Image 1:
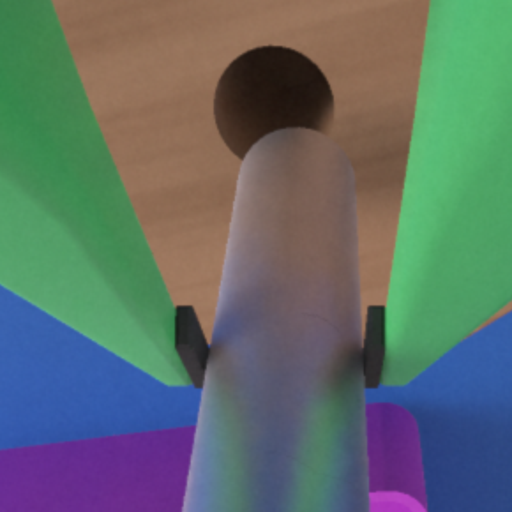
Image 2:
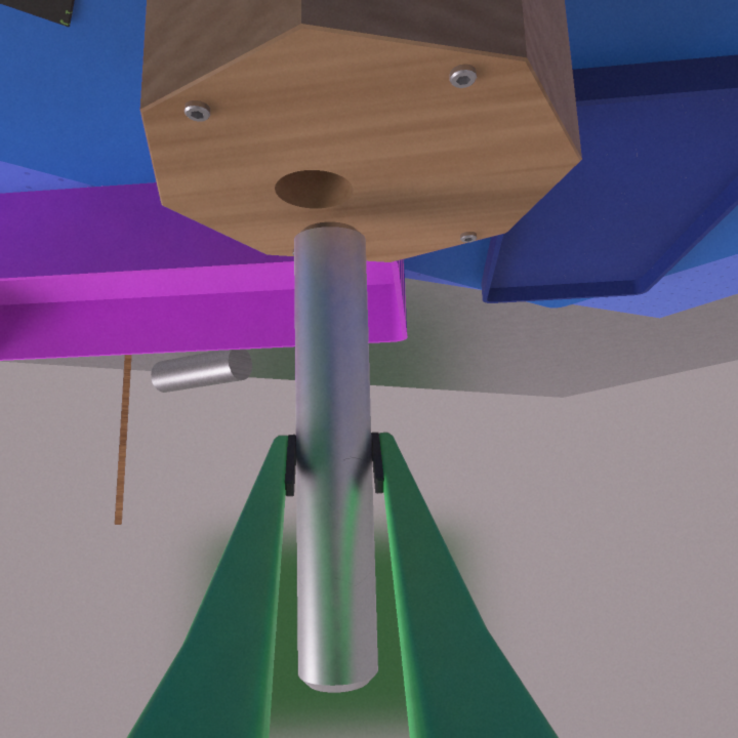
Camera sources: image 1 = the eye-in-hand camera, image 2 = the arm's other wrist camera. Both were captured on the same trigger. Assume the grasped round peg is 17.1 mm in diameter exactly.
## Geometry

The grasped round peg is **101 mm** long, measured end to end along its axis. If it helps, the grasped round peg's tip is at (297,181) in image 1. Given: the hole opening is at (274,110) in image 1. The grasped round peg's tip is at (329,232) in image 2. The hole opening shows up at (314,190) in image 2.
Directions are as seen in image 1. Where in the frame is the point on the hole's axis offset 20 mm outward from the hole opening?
(266,154)
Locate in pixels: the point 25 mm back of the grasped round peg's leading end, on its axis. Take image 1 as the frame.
(292,258)
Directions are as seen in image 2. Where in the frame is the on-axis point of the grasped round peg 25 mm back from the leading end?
(331,334)
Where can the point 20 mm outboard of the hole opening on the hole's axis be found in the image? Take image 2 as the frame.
(314,272)
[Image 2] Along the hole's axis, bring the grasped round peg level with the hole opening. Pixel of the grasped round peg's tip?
(329,207)
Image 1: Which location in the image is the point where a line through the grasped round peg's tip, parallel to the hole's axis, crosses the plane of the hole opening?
(298,166)
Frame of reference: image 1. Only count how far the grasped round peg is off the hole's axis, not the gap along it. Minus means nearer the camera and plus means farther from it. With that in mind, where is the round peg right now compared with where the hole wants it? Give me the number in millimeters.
+8 mm
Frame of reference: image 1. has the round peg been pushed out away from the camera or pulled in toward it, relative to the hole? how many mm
pushed out away from the camera, 8 mm
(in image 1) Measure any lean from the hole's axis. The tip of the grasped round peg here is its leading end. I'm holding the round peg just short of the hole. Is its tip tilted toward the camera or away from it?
Toward the camera.
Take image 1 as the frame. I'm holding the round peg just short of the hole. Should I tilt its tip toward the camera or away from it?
Away from the camera.
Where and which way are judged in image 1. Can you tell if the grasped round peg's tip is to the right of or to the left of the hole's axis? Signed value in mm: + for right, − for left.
5
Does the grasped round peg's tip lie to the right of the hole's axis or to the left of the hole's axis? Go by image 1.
right
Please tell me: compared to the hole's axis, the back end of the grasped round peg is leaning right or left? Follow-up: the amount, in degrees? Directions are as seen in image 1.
0.8° right
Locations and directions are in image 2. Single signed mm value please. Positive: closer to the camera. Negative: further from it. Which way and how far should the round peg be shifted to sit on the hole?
8
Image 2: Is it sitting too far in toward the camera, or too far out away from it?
Too far out away from it
